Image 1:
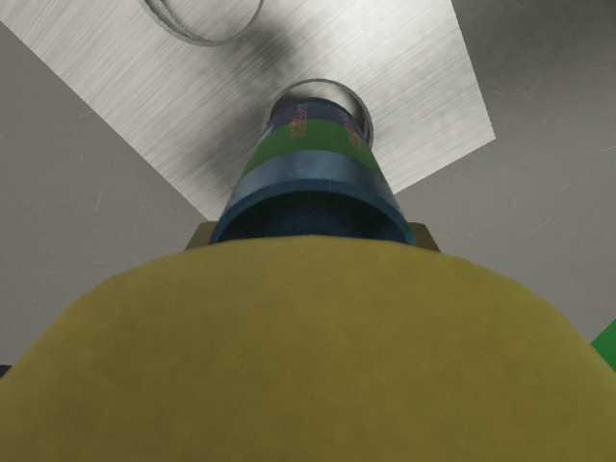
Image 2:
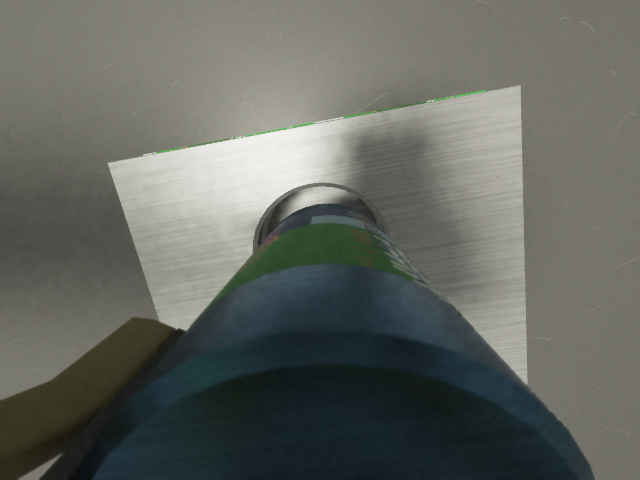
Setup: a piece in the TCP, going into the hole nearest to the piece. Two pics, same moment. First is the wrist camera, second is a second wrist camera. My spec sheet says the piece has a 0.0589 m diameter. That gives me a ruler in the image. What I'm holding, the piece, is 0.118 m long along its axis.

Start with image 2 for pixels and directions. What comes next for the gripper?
It's lined up and straight, so slide it straight in.
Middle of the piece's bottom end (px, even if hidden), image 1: [312, 151]
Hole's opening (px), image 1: [317, 141]
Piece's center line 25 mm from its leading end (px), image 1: [312, 167]
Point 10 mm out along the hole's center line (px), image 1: [317, 146]
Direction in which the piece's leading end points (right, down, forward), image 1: [0.01, -0.56, 0.83]
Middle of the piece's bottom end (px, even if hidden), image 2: [327, 268]
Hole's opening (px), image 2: [322, 253]
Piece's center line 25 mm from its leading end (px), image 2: [328, 290]
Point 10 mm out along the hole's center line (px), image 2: [321, 259]
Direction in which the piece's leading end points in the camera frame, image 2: [0.01, -0.23, 0.97]
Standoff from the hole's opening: 19.6 mm
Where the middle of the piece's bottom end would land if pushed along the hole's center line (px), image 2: [327, 255]
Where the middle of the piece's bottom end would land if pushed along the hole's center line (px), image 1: [312, 141]

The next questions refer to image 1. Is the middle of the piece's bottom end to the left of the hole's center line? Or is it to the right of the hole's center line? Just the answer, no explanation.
Left

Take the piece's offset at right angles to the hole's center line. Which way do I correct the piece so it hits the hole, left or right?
right
